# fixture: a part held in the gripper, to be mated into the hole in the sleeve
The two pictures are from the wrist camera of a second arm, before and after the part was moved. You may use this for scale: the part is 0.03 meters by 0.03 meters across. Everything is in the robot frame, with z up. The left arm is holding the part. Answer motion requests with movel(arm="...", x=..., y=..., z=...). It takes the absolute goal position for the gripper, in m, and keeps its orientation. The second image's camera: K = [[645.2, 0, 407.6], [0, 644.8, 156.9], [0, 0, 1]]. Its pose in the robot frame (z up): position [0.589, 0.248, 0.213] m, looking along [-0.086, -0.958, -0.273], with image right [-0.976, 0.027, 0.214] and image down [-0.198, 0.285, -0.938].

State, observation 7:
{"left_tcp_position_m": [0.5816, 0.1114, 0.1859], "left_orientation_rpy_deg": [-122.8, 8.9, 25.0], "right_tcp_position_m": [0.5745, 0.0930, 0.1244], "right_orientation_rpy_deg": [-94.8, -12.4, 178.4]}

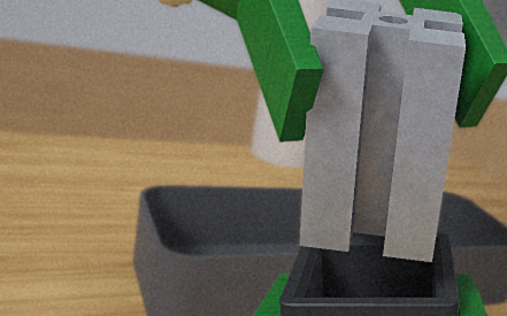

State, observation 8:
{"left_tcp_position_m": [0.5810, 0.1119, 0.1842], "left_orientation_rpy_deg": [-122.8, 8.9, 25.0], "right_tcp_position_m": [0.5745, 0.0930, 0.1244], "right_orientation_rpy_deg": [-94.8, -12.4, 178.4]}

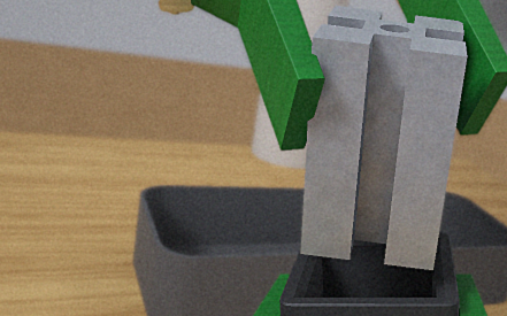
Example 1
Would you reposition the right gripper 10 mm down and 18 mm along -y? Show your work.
Now at [0.5745, 0.0930, 0.1244]
Move by [0.0000, -0.0180, -0.0100]
x: 0.5745 + 0.0000 = 0.5745
y: 0.0930 - 0.0180 = 0.0750
z: 0.1244 - 0.0100 = 0.1144
So: movel(arm="right", x=0.5745, y=0.0750, z=0.1144)
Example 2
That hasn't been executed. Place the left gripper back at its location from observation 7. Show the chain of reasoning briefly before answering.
Now at [0.5810, 0.1119, 0.1842]
Move by [0.0006, -0.0005, 0.0017]
x: 0.5810 + 0.0006 = 0.5816
y: 0.1119 - 0.0005 = 0.1114
z: 0.1842 + 0.0017 = 0.1859
So: movel(arm="left", x=0.5816, y=0.1114, z=0.1859)
